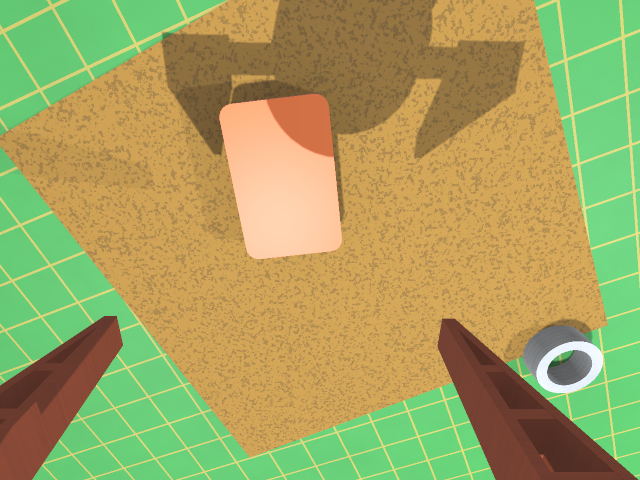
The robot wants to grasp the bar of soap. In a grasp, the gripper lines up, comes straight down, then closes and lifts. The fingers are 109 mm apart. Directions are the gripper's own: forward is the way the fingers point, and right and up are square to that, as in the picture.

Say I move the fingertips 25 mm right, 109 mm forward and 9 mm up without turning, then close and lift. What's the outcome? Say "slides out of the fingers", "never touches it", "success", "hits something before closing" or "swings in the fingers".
hits something before closing

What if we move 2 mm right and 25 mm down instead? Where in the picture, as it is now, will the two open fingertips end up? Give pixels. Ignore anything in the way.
[137, 387] and [435, 388]

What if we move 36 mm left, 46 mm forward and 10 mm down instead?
[91, 289] and [328, 291]

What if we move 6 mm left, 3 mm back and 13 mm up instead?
[89, 300] and [429, 303]

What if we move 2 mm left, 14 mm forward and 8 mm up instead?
[128, 290] and [424, 292]

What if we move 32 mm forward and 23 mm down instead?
[164, 330] and [410, 331]

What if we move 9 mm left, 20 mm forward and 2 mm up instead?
[120, 294] and [401, 296]

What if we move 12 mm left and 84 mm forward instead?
[171, 237] and [370, 240]

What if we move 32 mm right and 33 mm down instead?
[222, 404] and [510, 405]
